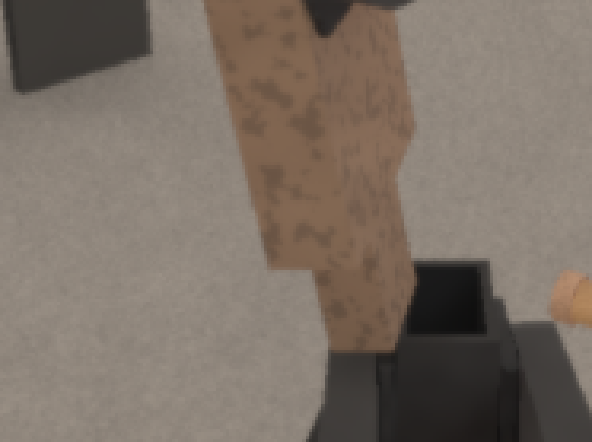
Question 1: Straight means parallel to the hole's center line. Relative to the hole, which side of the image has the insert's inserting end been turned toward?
Right
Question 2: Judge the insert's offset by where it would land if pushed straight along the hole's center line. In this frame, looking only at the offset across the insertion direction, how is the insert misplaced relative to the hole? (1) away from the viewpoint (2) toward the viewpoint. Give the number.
2
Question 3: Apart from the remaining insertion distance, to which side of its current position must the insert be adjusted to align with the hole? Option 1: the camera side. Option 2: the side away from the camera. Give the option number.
2
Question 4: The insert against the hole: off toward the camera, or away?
toward the camera
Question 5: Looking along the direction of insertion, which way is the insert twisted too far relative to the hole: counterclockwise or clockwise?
clockwise
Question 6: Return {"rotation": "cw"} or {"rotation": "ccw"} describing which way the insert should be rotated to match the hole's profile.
{"rotation": "ccw"}
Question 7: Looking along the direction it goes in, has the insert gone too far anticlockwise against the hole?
No
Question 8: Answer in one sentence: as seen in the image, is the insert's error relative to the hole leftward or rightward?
Its error is leftward.
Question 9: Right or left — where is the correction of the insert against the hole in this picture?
Right
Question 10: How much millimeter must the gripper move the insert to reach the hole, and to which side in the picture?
7.3 mm to the right
